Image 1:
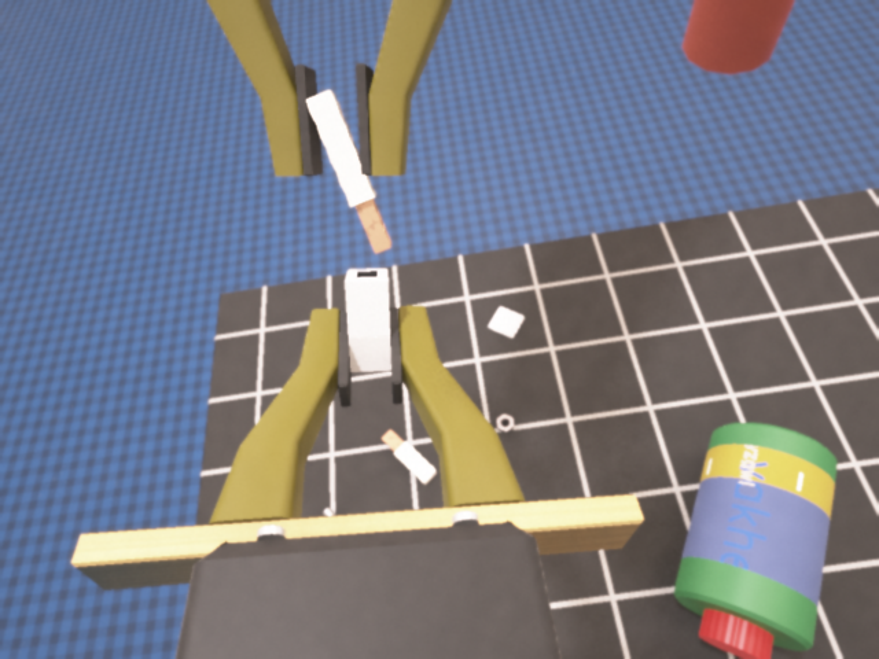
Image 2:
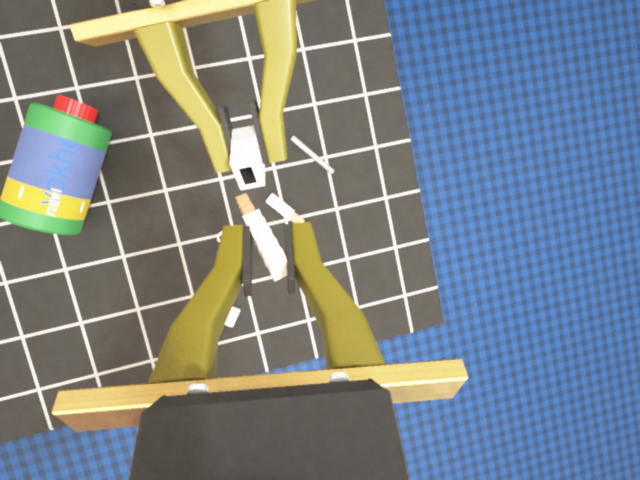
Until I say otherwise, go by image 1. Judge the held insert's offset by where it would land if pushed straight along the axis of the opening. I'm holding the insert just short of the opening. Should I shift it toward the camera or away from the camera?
I should shift it toward the camera.

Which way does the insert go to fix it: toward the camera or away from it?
Toward the camera, 8.3 mm.

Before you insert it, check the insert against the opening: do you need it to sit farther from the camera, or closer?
Closer

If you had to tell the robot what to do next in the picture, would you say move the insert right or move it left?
I'd say move it left.

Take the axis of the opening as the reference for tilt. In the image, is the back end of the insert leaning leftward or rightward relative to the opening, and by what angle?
Leftward, 20.3°

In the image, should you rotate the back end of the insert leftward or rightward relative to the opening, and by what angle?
Rightward, 20.3°

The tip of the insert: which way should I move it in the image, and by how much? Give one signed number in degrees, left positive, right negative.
20.3°
